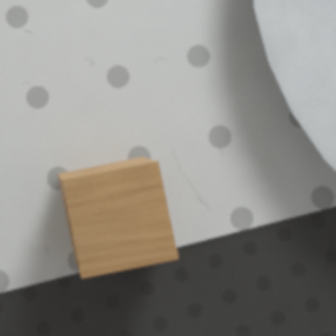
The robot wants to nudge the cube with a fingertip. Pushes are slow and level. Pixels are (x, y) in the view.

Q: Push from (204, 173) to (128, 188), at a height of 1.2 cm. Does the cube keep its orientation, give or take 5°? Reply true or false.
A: false

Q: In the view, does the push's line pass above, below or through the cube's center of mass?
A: Above it

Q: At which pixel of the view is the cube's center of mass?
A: (114, 213)

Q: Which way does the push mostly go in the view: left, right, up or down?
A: left
